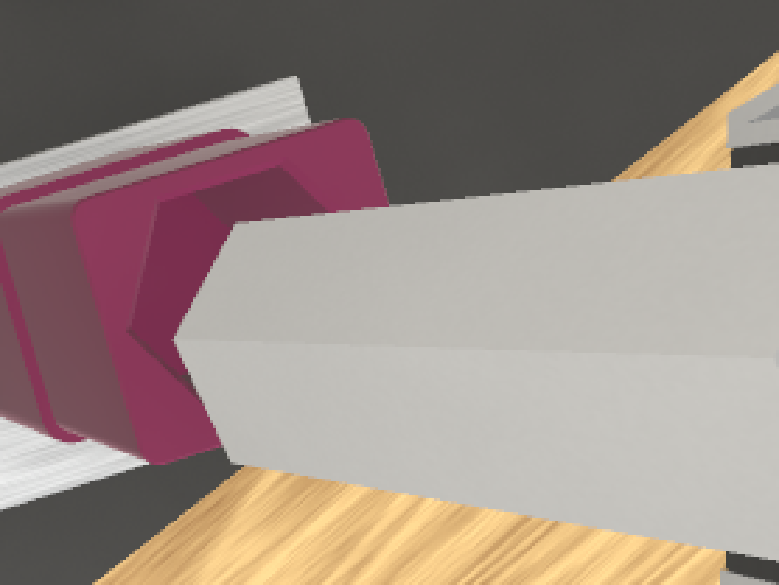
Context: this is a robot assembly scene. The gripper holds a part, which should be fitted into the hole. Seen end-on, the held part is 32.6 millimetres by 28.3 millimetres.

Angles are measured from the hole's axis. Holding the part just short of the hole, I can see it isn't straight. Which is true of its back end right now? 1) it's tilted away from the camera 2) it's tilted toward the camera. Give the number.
1
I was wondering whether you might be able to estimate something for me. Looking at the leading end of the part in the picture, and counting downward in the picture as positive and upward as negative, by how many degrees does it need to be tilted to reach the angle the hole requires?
-4°
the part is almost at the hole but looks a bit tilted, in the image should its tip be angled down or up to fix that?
its tip should be angled up.
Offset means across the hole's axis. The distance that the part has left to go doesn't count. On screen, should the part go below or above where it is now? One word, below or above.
above
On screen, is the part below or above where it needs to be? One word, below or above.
below
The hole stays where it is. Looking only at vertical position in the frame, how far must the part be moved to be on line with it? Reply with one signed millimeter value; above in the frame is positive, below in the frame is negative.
+7 mm
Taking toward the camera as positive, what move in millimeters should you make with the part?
-5 mm
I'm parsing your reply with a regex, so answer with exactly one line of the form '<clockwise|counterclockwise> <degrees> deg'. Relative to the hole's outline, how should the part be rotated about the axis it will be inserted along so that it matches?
counterclockwise 20 deg
